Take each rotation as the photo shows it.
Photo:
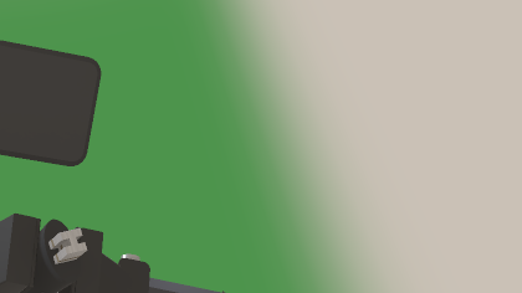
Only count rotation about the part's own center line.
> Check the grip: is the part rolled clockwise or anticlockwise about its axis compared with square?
anticlockwise
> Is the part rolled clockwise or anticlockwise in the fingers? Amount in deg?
anticlockwise, 25°
